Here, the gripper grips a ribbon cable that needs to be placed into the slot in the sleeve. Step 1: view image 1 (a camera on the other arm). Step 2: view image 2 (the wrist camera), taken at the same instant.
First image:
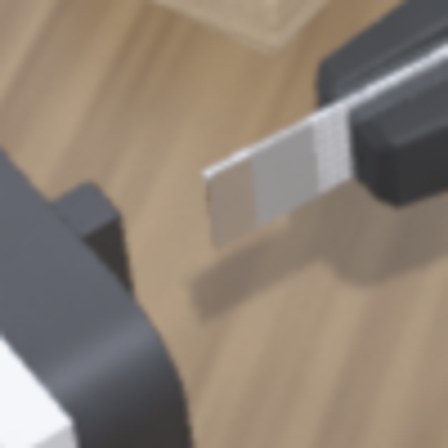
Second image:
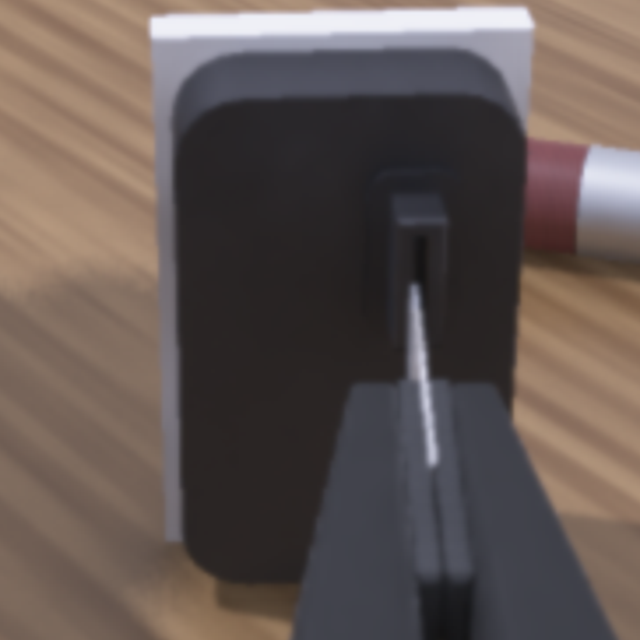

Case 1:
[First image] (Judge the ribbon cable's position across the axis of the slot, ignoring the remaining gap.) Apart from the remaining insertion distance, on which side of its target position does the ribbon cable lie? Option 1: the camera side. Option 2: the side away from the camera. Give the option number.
1
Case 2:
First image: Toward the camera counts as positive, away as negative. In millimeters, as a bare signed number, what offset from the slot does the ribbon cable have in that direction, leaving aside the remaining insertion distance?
1.0
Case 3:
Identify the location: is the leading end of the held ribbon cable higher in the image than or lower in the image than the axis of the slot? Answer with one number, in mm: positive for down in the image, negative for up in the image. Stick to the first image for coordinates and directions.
1.3
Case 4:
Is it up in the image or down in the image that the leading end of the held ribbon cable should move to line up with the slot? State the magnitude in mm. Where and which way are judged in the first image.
up, 1.3 mm
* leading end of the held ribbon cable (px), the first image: (209, 211)
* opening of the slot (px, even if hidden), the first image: (116, 247)
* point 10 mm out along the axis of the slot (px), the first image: (222, 185)
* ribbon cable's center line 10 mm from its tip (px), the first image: (315, 156)
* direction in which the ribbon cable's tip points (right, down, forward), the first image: [-0.77, 0.42, -0.48]
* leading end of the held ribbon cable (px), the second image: (412, 332)
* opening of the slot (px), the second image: (420, 286)
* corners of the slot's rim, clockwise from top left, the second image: (416, 238), (427, 237), (423, 333), (413, 334)
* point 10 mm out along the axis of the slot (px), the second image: (434, 347)
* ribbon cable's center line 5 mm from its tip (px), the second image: (415, 364)
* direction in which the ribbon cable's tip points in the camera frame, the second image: [0.00, -0.43, 0.90]
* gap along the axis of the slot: 7.7 mm
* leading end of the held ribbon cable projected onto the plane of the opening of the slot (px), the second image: (402, 286)
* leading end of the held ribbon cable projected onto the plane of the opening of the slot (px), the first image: (128, 260)
